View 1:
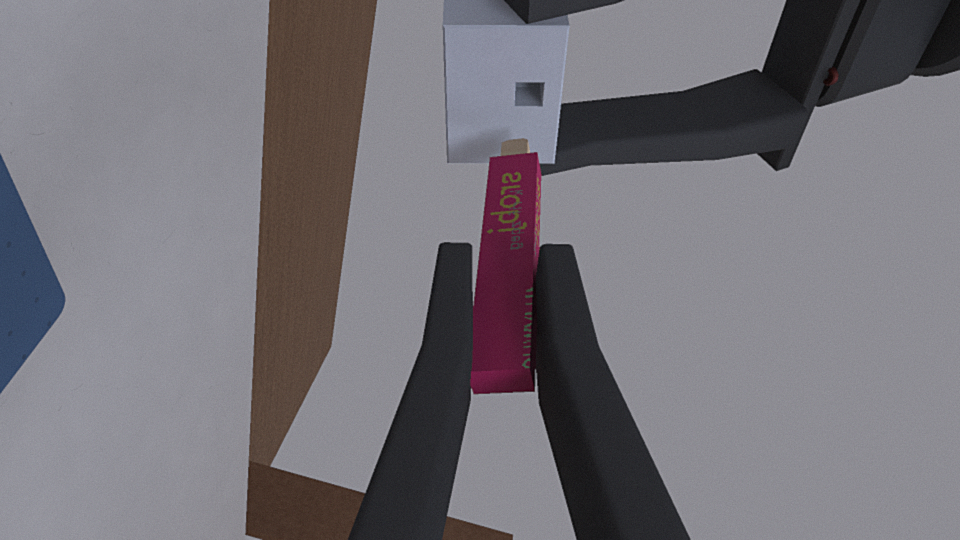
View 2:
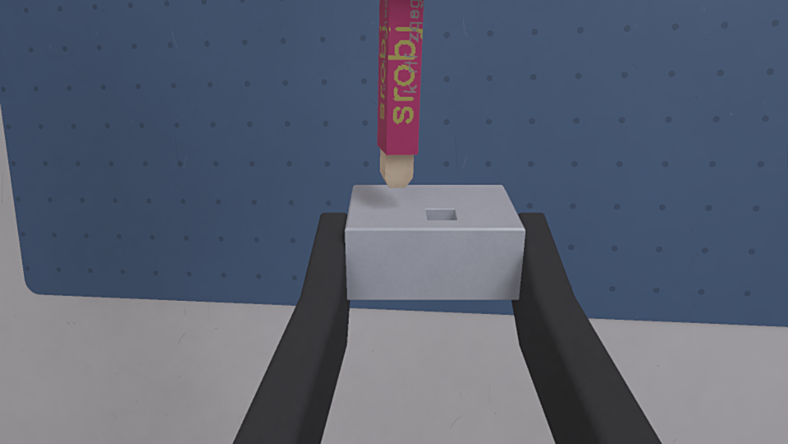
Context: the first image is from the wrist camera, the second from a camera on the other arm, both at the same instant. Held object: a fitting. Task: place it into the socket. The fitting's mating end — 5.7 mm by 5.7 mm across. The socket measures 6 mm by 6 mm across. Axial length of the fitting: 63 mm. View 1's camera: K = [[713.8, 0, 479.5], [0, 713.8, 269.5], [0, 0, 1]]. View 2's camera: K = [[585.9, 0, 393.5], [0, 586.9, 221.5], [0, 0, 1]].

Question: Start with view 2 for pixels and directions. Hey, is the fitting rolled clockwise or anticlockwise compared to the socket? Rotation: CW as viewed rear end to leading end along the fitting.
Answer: Anticlockwise

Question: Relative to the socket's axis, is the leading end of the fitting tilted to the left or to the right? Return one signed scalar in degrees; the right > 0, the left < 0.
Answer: -1

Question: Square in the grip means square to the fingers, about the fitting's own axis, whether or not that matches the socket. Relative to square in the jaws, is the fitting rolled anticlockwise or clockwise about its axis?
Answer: Anticlockwise

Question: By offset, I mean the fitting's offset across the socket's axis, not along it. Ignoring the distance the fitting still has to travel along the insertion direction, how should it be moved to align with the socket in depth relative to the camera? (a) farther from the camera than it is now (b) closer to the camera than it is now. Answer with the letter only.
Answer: b

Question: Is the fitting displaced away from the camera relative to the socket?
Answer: Yes

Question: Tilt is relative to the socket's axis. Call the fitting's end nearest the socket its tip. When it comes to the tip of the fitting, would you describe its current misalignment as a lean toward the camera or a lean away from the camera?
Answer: Toward
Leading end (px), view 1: [517, 144]
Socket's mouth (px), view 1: [529, 94]
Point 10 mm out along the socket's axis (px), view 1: [531, 122]
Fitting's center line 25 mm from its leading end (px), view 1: [511, 221]
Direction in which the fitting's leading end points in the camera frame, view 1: [0.08, -0.72, 0.69]
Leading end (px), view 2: [395, 185]
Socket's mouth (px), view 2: [441, 214]
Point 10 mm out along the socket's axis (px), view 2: [442, 167]
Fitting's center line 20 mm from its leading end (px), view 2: [398, 86]
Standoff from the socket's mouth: 5.4 mm
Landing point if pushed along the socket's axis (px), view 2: [395, 210]
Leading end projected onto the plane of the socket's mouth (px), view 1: [516, 130]
